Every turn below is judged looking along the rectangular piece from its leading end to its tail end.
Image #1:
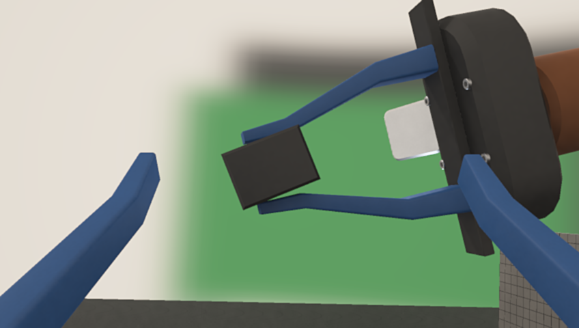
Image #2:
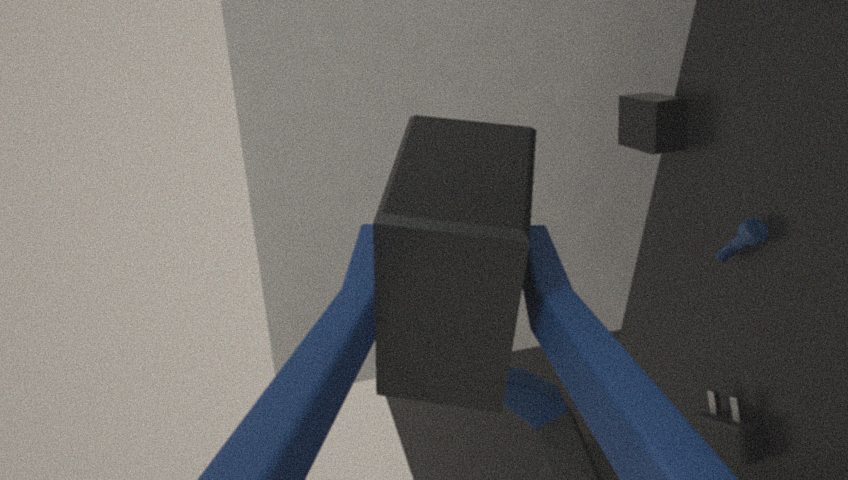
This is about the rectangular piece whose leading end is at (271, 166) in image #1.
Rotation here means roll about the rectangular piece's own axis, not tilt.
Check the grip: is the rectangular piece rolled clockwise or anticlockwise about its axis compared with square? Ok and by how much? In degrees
9 deg anticlockwise

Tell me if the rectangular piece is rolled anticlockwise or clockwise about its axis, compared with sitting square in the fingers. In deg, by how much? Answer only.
9 deg anticlockwise
